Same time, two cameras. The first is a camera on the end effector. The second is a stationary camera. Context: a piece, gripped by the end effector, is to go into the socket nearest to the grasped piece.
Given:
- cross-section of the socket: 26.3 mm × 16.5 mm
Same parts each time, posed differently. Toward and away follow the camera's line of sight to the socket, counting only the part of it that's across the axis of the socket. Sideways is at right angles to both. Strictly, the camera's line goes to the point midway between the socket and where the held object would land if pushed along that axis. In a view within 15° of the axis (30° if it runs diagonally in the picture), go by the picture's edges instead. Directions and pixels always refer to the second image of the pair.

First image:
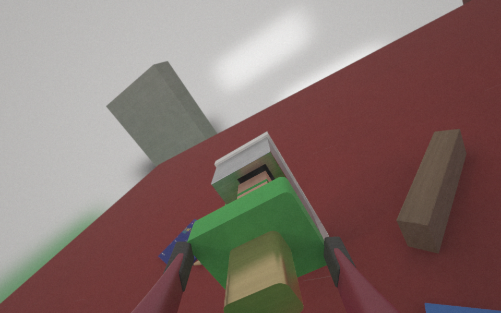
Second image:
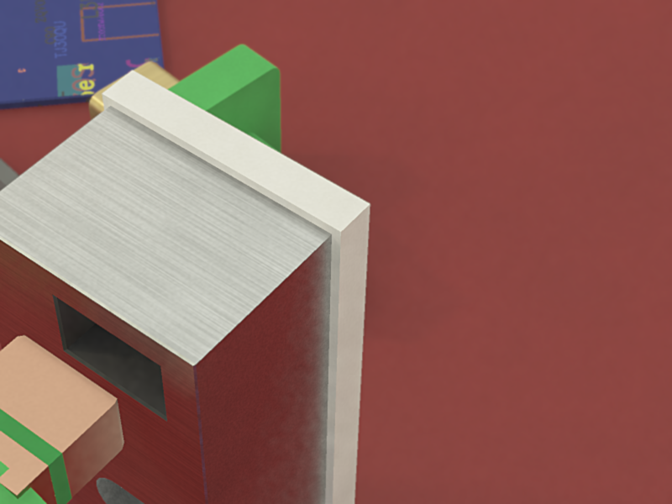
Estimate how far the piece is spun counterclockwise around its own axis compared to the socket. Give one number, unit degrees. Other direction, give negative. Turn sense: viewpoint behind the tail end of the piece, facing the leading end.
0.0

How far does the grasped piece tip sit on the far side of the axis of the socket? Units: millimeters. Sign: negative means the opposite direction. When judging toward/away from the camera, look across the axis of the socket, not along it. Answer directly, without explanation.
-1

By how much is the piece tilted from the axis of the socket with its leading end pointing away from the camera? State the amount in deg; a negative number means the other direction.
0.0

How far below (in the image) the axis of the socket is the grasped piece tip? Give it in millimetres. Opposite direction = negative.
0

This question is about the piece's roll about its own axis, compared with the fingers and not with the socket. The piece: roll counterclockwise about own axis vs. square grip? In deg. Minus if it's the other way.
+28.9

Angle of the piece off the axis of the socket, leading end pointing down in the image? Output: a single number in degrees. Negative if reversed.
0.0
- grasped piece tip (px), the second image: (74, 388)
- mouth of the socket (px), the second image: (110, 358)
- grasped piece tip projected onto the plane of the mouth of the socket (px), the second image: (110, 356)
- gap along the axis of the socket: 10 mm

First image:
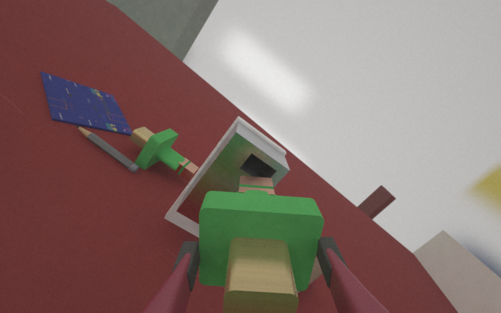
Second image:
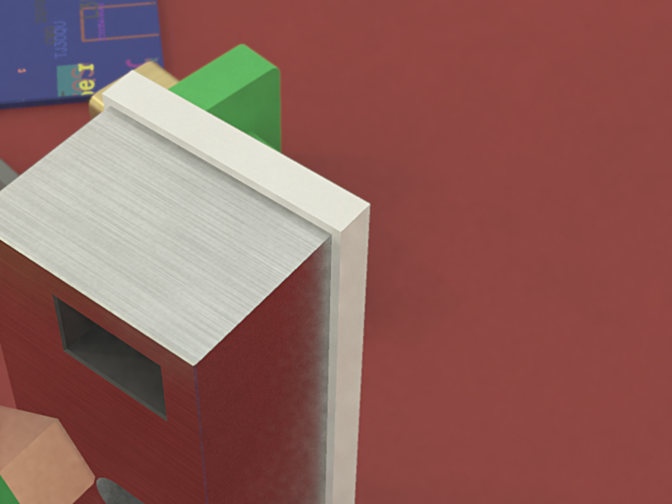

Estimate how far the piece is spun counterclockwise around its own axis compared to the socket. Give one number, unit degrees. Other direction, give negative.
+32.2

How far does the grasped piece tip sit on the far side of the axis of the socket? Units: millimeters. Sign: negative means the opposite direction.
+4

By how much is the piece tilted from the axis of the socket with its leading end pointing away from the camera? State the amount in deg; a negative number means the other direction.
-0.1

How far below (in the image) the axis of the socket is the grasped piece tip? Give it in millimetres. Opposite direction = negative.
+3

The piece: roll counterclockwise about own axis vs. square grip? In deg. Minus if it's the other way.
-7.1

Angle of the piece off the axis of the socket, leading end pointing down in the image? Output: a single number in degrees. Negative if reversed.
+0.1
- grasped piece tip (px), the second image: (42, 439)
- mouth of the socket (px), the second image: (110, 358)
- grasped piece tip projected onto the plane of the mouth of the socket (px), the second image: (112, 374)
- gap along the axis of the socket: 19 mm

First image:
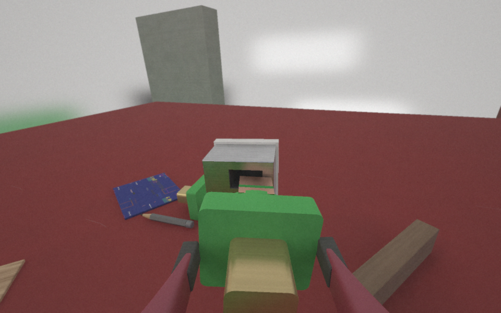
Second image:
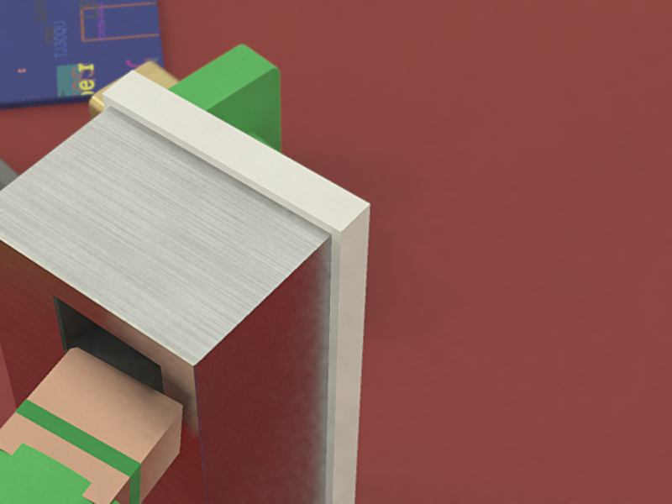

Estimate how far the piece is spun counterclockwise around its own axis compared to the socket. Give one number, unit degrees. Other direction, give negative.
-5.7

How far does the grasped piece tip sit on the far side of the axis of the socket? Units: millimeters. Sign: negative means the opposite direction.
-2

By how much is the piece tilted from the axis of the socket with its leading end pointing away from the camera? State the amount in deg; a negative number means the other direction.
+5.4

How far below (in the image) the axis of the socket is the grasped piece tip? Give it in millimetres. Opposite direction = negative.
+8

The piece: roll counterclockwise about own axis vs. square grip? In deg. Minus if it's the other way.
-5.7

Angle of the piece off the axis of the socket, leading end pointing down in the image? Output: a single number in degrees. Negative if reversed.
-6.8
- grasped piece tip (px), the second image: (129, 396)
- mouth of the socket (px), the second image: (110, 358)
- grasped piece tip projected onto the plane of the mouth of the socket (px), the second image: (141, 385)
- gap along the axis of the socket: 3 mm

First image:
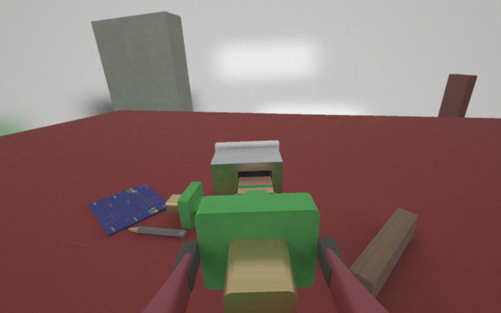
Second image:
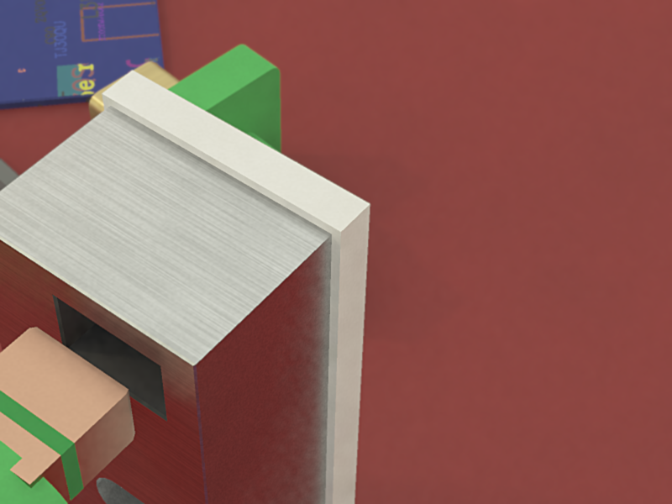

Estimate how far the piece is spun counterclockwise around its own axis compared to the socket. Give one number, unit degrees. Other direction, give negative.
0.0

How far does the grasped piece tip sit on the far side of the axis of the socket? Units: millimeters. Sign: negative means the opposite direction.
0

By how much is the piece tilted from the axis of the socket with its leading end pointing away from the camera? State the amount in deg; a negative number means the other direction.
0.0

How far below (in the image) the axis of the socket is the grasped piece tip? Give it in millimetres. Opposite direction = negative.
0

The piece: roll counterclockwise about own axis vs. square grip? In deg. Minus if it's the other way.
0.0

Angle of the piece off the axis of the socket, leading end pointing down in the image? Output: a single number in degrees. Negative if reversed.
0.0
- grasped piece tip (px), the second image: (85, 380)
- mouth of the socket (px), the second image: (110, 358)
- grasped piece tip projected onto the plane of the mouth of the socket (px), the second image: (110, 358)
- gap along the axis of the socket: 7 mm

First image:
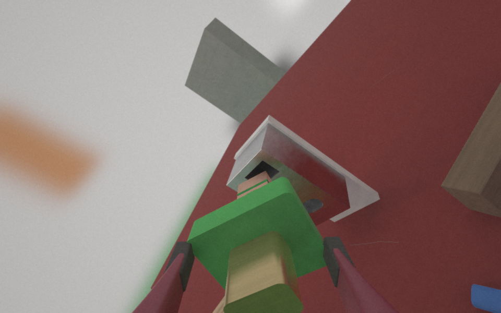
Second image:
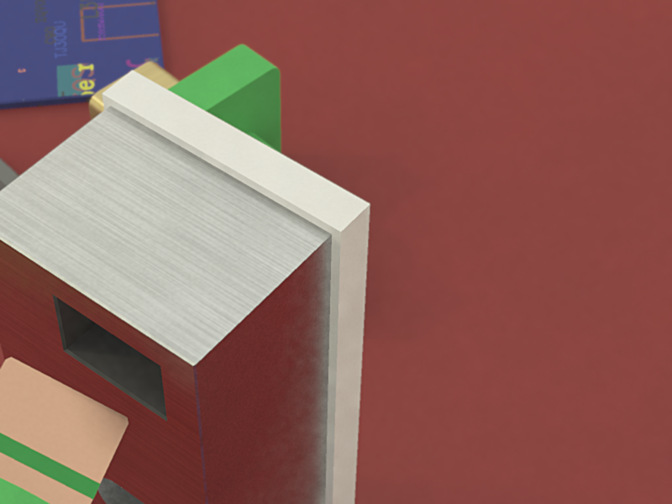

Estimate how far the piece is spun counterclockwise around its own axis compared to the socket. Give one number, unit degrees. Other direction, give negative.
-24.4

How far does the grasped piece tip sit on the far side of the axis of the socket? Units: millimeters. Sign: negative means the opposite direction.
-4

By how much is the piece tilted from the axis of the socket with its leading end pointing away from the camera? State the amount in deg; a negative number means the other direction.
+12.1

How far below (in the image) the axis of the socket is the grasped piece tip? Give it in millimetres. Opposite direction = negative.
0

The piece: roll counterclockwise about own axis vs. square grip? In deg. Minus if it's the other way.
+28.0

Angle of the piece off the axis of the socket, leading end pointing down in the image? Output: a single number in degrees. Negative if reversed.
-17.8
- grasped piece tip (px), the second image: (58, 404)
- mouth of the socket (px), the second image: (110, 358)
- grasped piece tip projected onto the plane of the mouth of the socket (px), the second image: (115, 352)
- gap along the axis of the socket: 15 mm

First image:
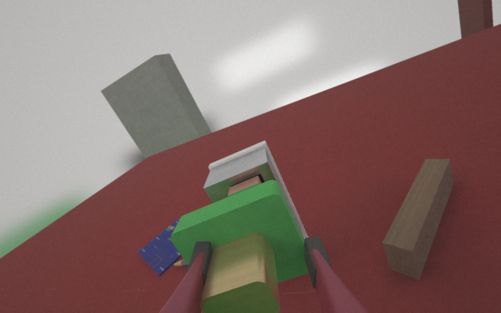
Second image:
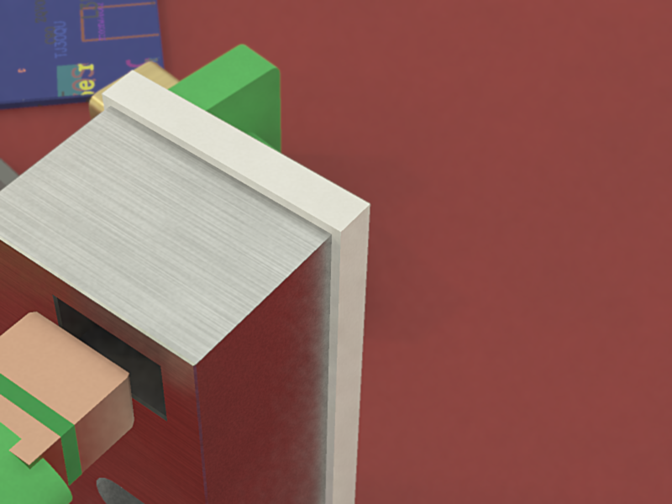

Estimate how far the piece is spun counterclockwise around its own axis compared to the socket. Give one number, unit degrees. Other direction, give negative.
+0.5

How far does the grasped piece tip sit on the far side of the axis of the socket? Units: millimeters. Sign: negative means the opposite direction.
-3

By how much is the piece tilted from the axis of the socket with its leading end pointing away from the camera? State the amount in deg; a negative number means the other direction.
+2.0

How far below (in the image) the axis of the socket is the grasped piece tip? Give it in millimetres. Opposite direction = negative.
-2

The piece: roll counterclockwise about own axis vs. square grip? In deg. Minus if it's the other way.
+22.6

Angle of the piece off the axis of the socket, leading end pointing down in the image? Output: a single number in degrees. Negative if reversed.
+1.1
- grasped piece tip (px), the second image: (85, 366)
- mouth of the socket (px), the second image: (110, 358)
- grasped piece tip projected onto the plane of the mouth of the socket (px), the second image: (107, 346)
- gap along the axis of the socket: 6 mm
